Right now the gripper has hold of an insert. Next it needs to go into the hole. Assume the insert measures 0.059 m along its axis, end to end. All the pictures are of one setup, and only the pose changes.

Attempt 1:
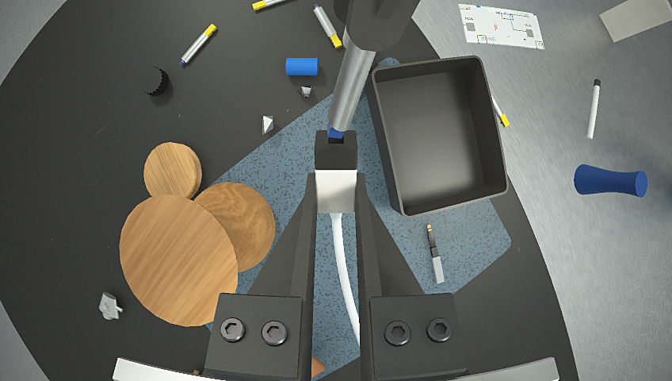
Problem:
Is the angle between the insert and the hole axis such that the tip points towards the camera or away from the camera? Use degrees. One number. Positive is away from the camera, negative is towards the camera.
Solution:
13
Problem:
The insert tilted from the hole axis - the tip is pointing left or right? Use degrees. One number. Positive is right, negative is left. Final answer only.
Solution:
-14
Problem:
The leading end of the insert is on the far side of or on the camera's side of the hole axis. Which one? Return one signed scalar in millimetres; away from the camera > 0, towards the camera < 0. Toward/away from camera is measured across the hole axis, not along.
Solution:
-1
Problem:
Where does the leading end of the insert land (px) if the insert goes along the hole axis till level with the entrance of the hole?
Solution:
(334, 141)
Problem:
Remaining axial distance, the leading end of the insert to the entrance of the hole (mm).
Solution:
3 mm

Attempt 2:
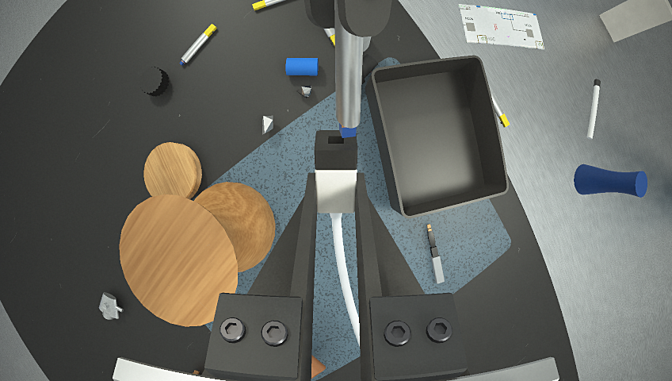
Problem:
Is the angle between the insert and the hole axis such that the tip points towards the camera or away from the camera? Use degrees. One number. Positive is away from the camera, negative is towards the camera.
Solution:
8
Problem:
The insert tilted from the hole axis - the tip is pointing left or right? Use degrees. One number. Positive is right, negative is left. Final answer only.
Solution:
0
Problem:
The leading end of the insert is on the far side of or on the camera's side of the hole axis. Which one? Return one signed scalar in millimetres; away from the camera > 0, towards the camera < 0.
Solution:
0
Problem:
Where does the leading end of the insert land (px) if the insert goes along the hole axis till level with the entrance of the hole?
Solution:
(347, 140)
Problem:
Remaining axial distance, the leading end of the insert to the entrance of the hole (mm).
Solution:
2 mm

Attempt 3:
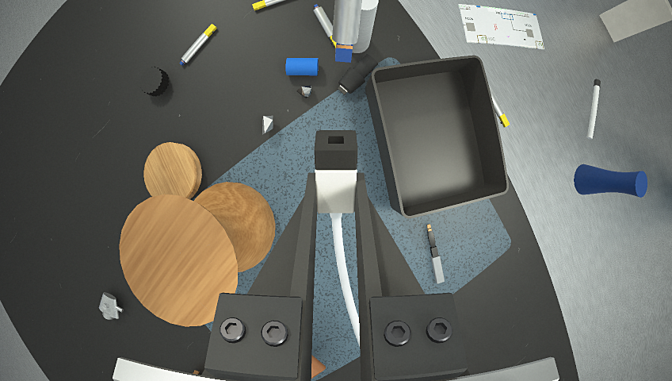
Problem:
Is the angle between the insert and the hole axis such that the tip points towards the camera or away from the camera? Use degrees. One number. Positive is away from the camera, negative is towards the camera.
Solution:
4
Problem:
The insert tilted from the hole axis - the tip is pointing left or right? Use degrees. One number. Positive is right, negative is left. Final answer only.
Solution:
-4
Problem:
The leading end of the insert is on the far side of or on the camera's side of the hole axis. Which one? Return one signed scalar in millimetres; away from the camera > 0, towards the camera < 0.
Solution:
-1
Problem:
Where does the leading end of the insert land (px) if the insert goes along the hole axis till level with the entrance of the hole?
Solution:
(342, 140)
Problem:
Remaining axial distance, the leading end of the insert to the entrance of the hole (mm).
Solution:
24 mm

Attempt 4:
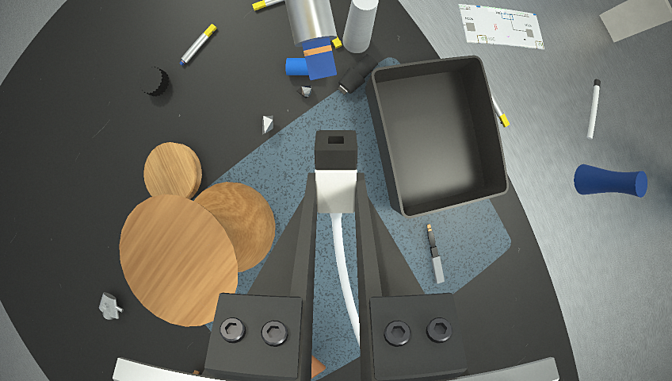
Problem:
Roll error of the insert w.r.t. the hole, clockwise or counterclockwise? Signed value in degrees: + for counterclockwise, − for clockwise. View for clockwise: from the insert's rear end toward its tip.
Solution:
2
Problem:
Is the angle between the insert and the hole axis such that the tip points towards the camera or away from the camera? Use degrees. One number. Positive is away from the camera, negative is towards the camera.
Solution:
-16
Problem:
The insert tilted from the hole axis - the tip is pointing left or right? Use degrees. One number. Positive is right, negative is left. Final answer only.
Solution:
11
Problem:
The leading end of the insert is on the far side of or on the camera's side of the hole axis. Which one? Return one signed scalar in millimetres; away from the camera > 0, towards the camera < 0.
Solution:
-35
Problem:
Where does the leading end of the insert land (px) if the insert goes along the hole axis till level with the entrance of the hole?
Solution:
(327, 222)
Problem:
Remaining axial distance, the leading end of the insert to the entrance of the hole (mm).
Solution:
30 mm

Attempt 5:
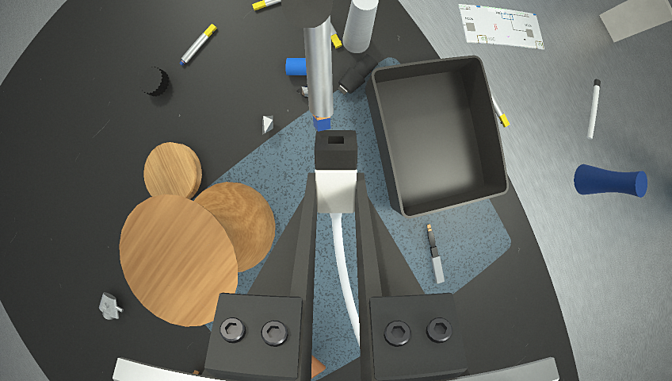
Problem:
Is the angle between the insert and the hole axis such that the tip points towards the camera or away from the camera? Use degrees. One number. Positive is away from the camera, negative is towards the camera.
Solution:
0
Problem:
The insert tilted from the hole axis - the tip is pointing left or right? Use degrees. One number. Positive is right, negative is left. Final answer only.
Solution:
2
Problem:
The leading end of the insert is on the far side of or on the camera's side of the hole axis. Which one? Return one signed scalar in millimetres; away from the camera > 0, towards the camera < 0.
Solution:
3
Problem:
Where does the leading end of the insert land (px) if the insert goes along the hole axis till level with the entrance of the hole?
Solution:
(322, 134)
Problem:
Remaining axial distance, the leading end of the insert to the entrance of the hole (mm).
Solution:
2 mm

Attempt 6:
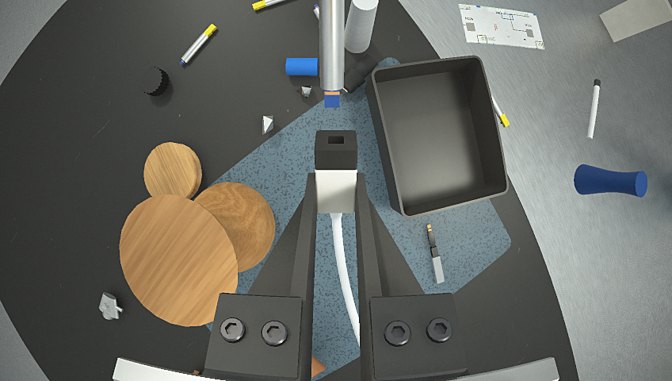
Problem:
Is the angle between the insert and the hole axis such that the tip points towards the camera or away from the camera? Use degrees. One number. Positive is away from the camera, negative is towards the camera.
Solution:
-6
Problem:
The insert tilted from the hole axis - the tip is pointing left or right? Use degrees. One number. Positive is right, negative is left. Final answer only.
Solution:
0
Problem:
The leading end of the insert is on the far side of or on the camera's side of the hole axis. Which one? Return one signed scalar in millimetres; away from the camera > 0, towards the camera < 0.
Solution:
0
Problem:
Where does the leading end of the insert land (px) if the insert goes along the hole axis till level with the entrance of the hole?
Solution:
(332, 140)
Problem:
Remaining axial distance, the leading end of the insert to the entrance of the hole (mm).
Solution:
11 mm
